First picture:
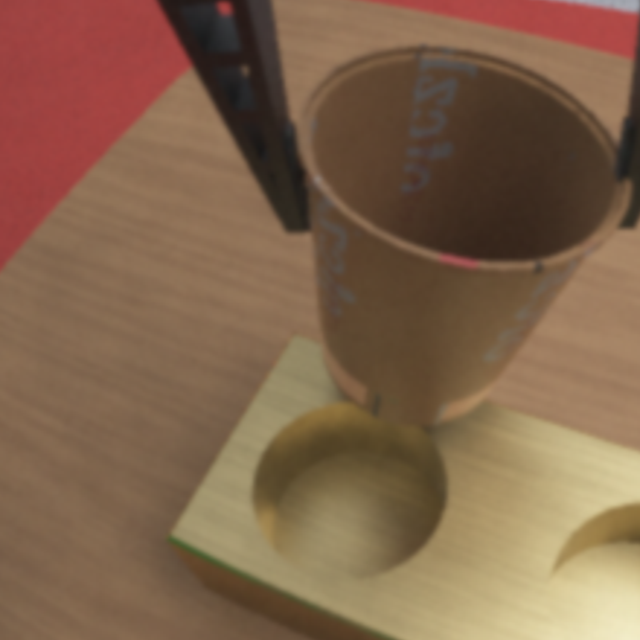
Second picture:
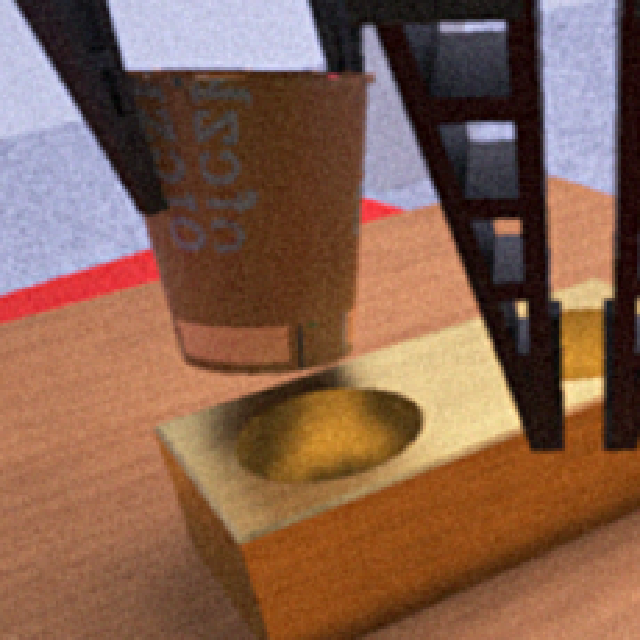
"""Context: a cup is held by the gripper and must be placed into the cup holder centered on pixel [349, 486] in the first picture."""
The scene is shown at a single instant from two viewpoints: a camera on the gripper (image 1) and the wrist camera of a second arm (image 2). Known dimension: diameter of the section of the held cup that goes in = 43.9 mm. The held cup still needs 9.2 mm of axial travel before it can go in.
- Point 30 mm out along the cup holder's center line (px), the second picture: x=303, y=317
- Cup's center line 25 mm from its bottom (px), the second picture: x=259, y=254
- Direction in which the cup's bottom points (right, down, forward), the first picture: [-0.19, 0.63, 0.75]
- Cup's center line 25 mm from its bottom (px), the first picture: x=428, y=284
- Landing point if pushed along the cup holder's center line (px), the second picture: x=277, y=381
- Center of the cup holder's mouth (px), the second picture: x=330, y=431
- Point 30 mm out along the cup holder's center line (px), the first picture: x=334, y=423
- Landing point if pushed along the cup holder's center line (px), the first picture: x=411, y=369

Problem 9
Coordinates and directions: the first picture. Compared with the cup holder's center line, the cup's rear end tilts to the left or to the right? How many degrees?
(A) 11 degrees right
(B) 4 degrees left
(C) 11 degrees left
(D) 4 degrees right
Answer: A

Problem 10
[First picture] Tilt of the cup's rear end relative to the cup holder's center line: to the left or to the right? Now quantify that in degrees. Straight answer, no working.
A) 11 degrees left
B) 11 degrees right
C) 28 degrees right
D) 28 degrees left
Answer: B
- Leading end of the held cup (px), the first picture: x=410, y=348

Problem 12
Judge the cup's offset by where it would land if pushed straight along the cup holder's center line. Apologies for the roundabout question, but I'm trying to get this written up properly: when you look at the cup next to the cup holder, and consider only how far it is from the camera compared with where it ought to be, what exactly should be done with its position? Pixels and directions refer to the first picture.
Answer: Move it closer to the camera

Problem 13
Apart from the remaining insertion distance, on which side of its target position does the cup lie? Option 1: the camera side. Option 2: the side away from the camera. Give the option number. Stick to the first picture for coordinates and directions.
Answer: 2
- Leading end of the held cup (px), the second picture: x=269, y=350

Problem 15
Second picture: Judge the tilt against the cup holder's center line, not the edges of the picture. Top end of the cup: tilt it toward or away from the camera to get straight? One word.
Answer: toward

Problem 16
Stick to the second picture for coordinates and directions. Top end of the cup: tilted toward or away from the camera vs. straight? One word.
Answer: away
